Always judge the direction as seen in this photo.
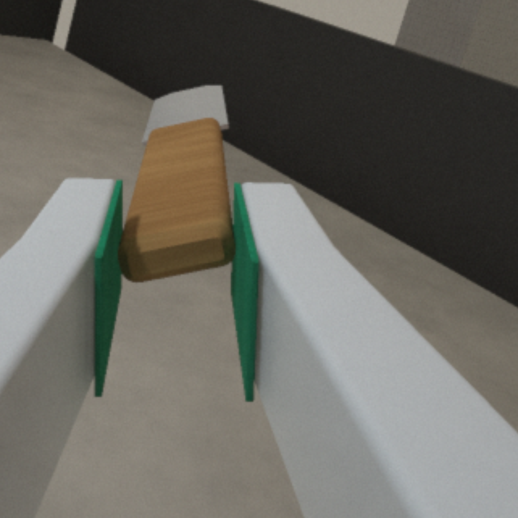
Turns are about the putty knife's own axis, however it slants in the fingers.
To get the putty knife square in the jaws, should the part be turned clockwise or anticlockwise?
clockwise
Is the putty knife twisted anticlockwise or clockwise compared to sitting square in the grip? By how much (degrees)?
anticlockwise, 14 degrees
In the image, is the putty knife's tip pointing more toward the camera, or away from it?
away
